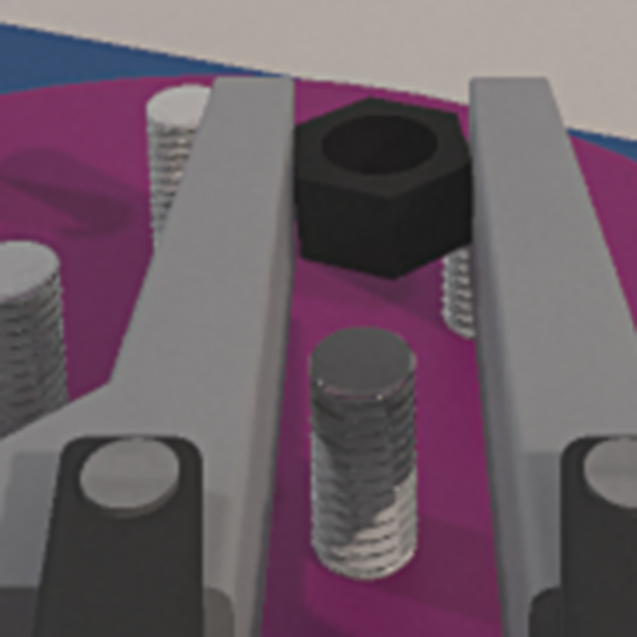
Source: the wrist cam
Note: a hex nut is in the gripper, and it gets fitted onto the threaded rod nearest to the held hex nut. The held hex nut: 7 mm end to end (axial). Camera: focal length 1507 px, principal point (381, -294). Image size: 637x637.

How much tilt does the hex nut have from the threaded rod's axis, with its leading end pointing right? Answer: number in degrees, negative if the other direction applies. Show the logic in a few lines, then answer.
Leading end at (382, 225)
10 mm back along its center line: (378, 104)
If it were straight, that would be at (380, 104)
The difference has a component of 2.6 px left
At about 13.55 px/mm, that's 2.6 / 13.55 = 0.2 mm
Its rear end leans asin(0.2 / 10) = 1° that way, so its leading end points right
Final answer: 1
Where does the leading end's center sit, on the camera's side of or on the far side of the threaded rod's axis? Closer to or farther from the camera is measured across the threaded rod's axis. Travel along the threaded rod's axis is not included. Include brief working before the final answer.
Leading end at (382, 225), threaded rod at (361, 358)
Gap along the axis ≈ 7.2 mm
Pushed straight on, it lands at (383, 310)
Its miss has a component of 47.6 px away from the camera
Scale that way ≈ 8.53 px/mm
Offset = 47.6 / 8.53 = 5.6 mm
Final answer: Far side
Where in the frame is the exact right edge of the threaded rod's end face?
(414, 356)
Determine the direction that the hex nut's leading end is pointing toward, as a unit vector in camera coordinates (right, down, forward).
[0.03, 0.97, 0.23]
